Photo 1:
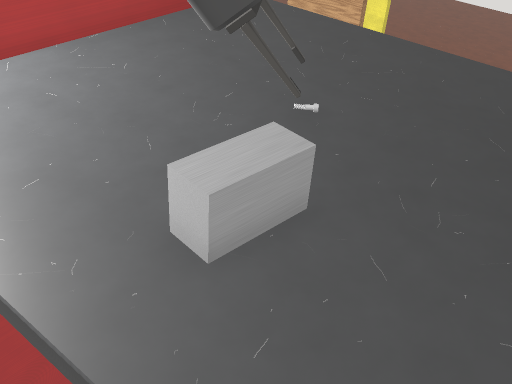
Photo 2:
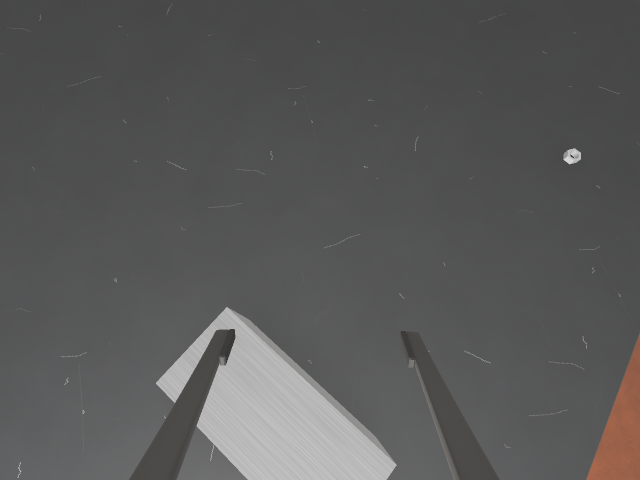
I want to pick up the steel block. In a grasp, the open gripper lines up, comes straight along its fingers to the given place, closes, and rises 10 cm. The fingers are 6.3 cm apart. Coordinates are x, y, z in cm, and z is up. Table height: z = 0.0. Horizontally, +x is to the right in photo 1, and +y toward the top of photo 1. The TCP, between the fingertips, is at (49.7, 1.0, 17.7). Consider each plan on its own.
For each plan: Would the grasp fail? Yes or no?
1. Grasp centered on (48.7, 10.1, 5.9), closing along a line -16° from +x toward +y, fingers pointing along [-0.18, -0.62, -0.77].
Yes
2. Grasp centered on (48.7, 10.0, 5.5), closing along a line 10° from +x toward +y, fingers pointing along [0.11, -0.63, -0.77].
Yes
